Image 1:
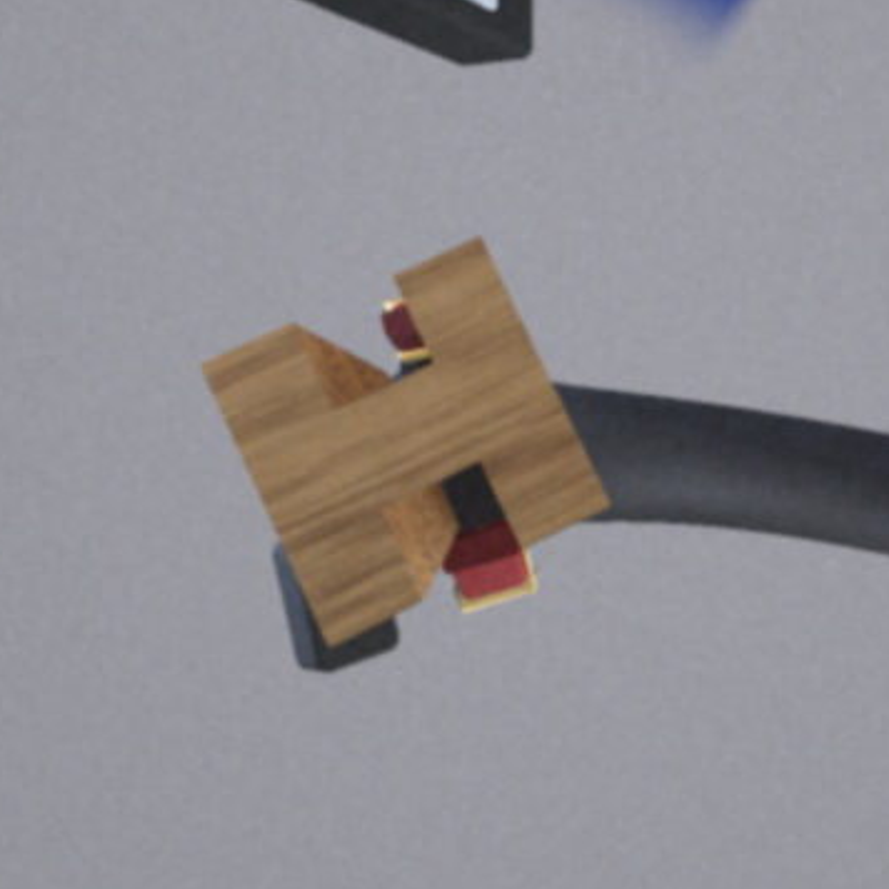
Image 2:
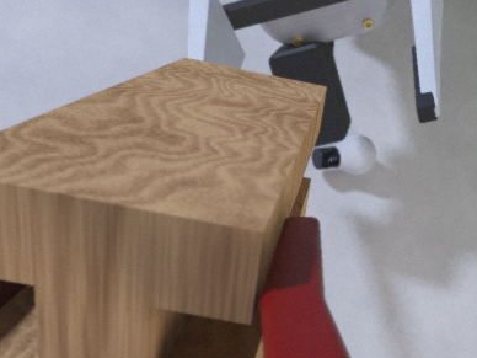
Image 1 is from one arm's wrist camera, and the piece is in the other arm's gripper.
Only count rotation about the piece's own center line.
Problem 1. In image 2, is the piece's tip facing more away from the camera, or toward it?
away

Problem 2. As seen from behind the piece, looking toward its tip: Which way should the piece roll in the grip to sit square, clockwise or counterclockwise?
counterclockwise

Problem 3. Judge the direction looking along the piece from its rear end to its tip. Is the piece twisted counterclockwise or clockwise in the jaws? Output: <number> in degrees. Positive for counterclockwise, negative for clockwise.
-11

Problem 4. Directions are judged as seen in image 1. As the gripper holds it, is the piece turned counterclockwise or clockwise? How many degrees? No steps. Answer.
counterclockwise, 11°
